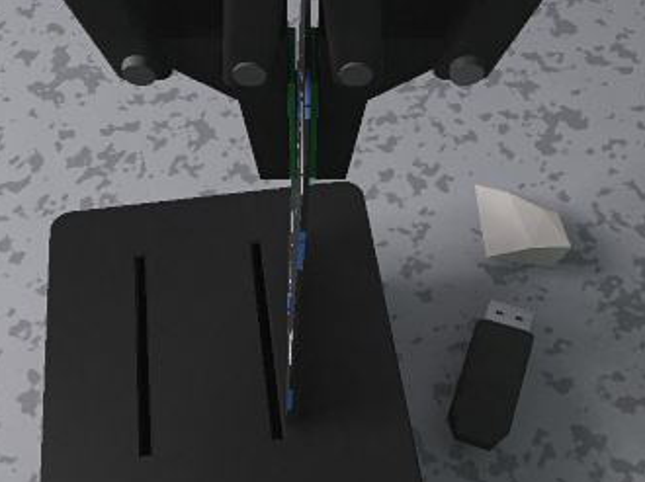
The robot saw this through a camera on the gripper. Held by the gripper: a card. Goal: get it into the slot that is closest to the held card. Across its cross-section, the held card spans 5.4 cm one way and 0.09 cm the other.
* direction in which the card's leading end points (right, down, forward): [-0.05, 0.48, 0.87]
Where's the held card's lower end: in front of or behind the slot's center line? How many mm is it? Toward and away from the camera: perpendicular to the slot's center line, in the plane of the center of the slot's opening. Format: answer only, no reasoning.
behind, 1.2 mm
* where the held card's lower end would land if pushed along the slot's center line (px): x=289, y=326
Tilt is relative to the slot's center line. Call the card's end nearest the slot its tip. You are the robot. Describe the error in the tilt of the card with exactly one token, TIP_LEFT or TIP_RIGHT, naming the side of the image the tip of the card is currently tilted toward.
TIP_LEFT
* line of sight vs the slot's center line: 30°
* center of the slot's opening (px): x=266, y=333
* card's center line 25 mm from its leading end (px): x=292, y=265
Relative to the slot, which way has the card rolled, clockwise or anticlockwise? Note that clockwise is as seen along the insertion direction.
clockwise
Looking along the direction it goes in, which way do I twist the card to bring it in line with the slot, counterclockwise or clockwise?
Twist it 7° counterclockwise.
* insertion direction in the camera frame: [0.02, 0.47, 0.88]
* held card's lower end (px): x=289, y=325
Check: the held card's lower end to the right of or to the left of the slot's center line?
right
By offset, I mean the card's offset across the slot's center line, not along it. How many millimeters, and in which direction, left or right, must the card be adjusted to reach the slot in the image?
5.7 mm, left
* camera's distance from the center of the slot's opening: 18.9 cm
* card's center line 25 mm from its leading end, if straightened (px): x=284, y=267
